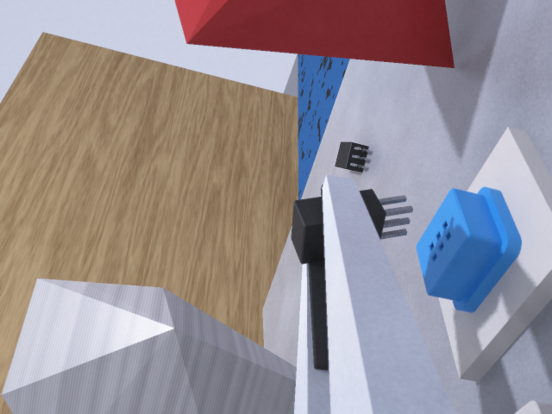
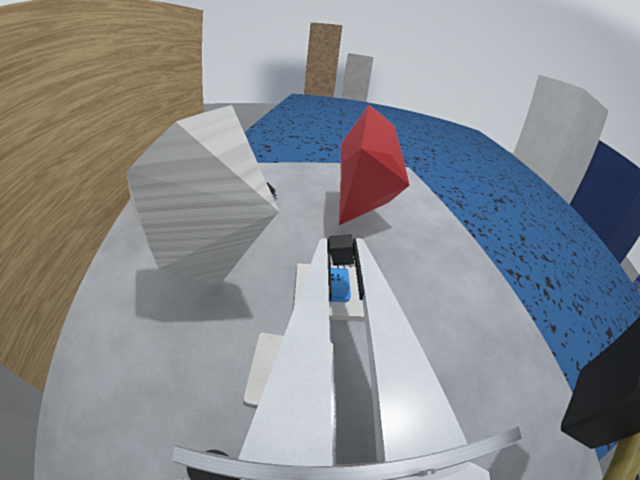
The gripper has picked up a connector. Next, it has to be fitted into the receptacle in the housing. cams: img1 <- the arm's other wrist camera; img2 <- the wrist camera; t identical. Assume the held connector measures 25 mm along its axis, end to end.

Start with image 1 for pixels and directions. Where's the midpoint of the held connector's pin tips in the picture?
[405, 215]

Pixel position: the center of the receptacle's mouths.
[439, 241]

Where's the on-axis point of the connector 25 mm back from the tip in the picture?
[297, 232]

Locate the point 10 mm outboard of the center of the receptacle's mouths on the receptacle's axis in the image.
[399, 232]

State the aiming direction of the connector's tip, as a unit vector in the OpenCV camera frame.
[0.97, -0.15, 0.21]

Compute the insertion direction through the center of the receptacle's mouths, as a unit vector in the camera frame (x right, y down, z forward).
[0.96, 0.21, 0.18]

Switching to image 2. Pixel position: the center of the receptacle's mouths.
[332, 276]

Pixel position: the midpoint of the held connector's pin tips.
[344, 265]

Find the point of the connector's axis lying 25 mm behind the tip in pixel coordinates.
[340, 241]

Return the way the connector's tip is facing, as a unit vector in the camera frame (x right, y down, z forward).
[0.15, 0.56, 0.82]

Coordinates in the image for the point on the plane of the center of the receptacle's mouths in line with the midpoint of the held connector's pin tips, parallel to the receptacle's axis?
[341, 277]

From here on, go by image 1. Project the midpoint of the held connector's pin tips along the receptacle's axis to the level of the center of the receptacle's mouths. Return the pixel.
[449, 225]

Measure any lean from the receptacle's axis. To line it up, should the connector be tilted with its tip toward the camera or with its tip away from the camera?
Tilt it 3° with its tip toward the camera.

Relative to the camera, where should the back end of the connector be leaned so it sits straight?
Away from the camera

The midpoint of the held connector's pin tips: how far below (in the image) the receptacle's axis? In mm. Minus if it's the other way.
-4.1

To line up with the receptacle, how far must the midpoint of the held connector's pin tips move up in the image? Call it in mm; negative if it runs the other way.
-4.1

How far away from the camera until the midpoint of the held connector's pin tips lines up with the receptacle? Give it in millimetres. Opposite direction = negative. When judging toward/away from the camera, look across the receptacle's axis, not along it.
3.2

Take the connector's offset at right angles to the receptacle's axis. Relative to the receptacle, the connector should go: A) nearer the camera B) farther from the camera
B

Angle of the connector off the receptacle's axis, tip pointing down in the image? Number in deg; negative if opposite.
-21

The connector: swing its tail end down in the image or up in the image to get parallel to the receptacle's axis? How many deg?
up, 21°

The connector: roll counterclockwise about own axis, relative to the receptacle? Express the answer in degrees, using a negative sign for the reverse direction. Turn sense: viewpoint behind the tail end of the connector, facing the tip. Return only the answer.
0

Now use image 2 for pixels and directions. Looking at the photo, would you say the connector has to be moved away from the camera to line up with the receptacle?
No

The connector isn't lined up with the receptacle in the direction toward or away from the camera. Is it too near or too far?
Too far
